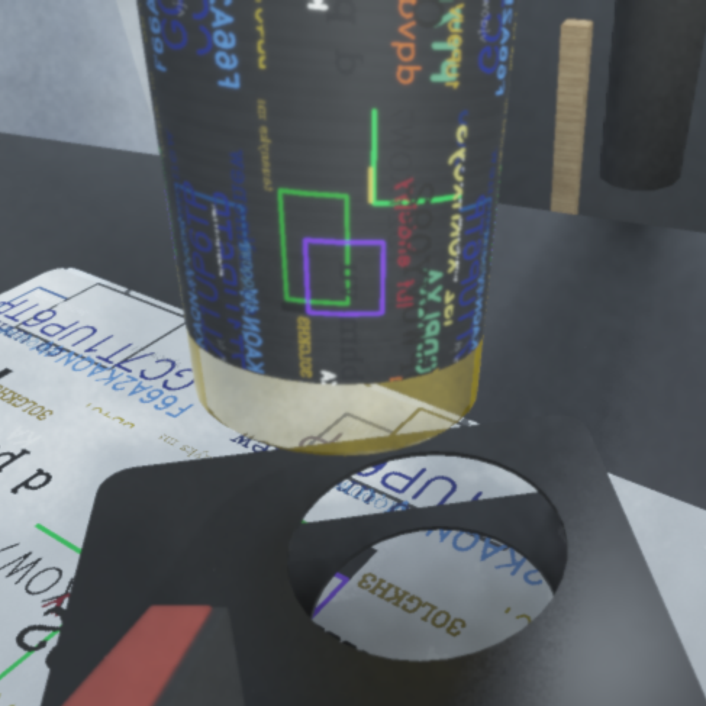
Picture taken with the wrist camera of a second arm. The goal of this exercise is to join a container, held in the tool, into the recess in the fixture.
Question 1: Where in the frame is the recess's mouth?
(427, 542)
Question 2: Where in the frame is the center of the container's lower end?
(340, 385)
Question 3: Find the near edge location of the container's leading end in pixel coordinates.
(347, 455)
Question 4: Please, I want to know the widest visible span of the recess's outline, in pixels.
281
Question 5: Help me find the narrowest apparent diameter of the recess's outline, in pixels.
207
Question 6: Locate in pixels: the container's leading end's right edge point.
(466, 385)
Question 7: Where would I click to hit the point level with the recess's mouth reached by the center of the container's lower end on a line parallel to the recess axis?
(359, 489)
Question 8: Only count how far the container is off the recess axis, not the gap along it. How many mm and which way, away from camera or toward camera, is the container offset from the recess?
22.5 mm away from the camera.
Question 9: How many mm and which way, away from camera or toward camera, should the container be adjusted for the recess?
22.5 mm toward the camera.
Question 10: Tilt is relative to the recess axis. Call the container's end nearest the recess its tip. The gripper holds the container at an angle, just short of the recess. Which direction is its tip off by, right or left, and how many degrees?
Left, 7.6 degrees
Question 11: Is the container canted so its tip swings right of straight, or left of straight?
Left
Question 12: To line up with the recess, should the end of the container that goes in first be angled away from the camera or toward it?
away
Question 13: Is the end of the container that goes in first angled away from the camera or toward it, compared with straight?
toward
